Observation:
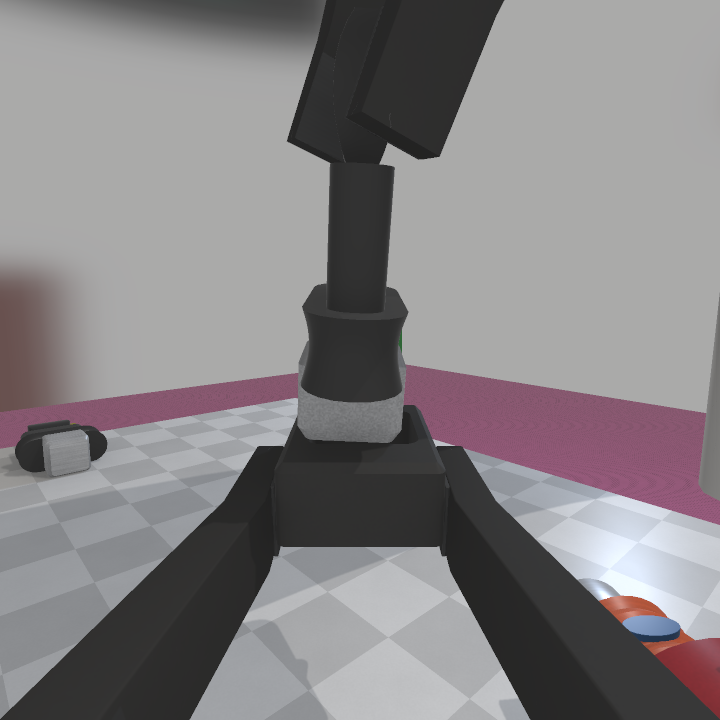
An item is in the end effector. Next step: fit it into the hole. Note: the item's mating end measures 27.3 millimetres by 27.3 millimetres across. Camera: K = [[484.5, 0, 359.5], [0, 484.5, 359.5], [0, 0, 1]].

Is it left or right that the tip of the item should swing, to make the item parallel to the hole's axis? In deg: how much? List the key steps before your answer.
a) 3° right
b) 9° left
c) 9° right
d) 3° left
Tip at (349,423)
50 mm back along its center line: (358,243)
If it were straight, that would be at (348,243)
The difference has a component of 9.6 px right
At about 3.82 px/mm, that's 9.6 / 3.82 = 2.5 mm
Its back end leans asin(2.5 / 50) = 3° that way, so its tip points left
=> a

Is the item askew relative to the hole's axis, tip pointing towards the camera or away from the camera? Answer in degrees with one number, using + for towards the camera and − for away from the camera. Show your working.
If it were straight, the item would be seen about 72° from end-on
It's seen about 66° from end-on
Its back end leans 72 - 66 = 6° towards the camera, so its tip points away from the camera
=> -6

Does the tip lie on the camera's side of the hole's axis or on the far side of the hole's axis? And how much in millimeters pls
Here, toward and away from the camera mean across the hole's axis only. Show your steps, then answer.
Tip at (349,423), hole at (362,425)
Gap along the axis ≈ 1.8 mm
Pushed straight in, it lands at (349,429)
Its miss has a component of 3.5 px towards the camera
Scale that way ≈ 1.12 px/mm
Offset = 3.5 / 1.12 = 3.1 mm
=> camera's side, 3.1 mm

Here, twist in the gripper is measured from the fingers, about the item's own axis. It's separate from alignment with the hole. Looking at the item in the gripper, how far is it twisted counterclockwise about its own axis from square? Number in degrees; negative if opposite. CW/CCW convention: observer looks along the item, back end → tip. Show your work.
Across its tip, its midline runs from (308,421) to (390,424)
Square in the fingers, that would run from (310,428) to (386,418)
So it's rolled about 24° clockwise
=> -24
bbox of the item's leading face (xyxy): [303, 405, 393, 443]
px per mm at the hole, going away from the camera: 1.1
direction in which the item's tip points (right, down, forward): [-0.05, 0.96, 0.28]
